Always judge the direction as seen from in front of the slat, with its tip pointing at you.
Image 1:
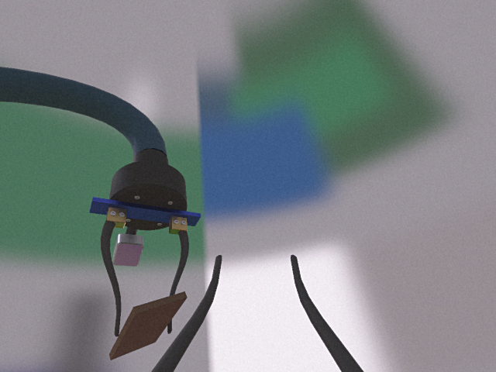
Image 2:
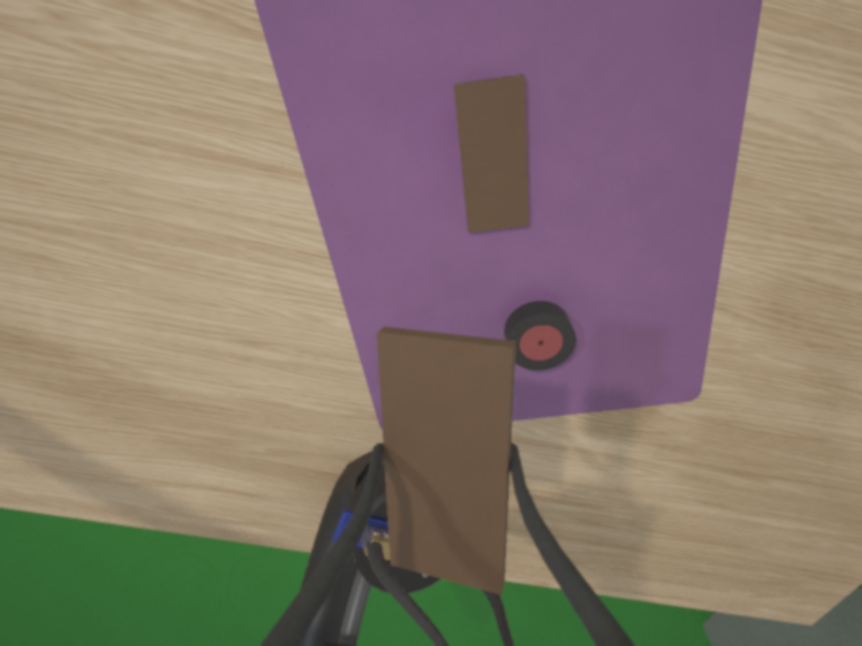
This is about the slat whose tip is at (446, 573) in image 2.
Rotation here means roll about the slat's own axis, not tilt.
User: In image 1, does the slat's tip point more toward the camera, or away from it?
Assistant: toward
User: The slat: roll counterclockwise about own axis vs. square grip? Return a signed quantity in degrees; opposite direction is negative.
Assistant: +18
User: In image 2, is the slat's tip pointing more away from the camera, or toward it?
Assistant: away
